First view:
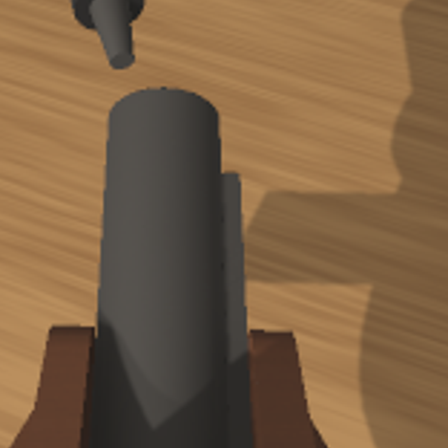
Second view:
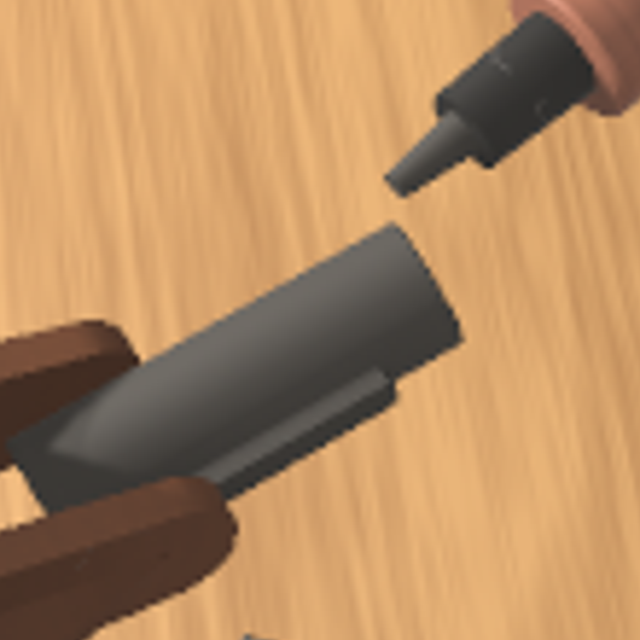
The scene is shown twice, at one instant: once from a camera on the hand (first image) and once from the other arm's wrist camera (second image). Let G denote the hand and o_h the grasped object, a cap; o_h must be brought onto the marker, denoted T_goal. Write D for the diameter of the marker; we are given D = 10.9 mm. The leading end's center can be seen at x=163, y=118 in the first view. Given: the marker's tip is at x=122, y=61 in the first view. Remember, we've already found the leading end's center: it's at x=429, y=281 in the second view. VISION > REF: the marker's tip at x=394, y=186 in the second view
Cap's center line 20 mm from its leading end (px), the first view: x=162, y=257
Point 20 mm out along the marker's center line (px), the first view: x=153, y=194
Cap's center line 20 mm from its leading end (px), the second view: x=264, y=376
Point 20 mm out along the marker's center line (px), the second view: x=245, y=304
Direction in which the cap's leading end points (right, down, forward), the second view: [0.83, -0.50, 0.26]
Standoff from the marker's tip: 2 mm
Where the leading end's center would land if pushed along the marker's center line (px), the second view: x=441, y=271
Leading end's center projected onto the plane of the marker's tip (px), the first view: x=161, y=107
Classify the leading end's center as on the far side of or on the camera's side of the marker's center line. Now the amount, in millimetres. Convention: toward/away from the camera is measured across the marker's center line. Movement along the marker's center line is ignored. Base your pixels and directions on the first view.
12 mm to the far side
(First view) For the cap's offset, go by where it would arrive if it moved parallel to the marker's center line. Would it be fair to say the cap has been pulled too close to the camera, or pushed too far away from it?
pushed
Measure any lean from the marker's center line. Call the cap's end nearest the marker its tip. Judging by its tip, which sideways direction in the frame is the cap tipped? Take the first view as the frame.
Right
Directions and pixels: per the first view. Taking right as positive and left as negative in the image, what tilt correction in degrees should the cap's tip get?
-13°
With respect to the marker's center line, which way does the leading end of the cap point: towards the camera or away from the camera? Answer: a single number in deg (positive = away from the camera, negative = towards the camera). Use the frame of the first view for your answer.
-1
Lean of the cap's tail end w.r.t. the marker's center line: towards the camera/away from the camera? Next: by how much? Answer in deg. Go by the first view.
1 deg away
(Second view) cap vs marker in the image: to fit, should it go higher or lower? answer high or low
high
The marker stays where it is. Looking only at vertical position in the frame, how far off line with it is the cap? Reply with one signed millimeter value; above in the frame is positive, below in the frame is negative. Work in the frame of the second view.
-10 mm
